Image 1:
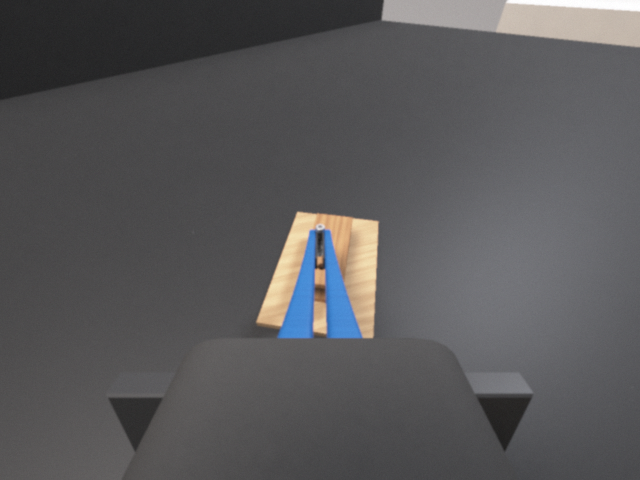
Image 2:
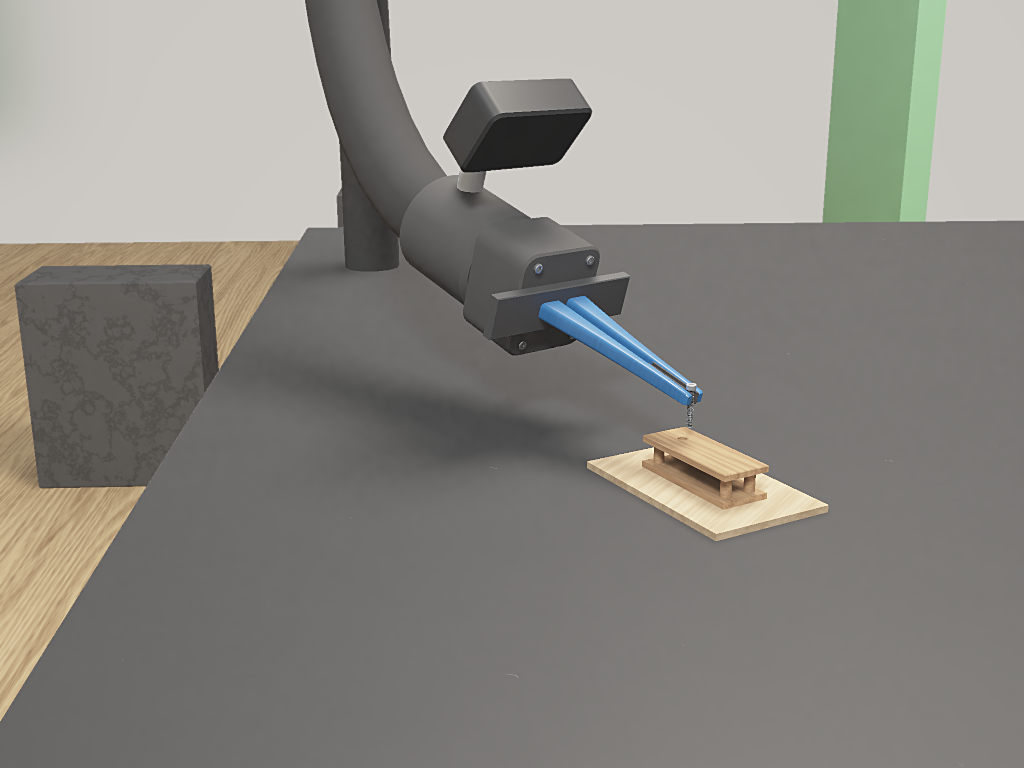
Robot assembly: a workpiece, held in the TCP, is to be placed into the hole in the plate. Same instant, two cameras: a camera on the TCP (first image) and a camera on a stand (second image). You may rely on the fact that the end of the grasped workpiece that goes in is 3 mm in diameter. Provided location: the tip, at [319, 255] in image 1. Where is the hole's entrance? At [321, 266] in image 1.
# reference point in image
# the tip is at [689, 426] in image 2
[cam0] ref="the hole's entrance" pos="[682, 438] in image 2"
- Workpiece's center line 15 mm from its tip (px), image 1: [320, 234]
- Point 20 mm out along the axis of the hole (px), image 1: [322, 239]
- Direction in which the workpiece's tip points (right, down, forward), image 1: [-0.02, 0.74, 0.67]
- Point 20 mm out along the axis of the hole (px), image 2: [684, 396]
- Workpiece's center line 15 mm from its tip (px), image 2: [690, 395]
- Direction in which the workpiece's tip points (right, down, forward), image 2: [0.00, 0.95, 0.31]
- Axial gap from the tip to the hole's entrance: 0.0060 m
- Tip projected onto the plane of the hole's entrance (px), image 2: [688, 439]
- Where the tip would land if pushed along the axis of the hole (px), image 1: [319, 262]
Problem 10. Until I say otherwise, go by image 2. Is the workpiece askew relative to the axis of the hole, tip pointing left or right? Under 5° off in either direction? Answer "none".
none
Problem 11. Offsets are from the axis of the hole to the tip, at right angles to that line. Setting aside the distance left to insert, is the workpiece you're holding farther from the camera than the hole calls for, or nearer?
Nearer
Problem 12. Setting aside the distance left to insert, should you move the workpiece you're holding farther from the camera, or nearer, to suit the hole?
Farther
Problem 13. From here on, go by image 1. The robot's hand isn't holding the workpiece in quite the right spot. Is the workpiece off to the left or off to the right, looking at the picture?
It's off to the left.
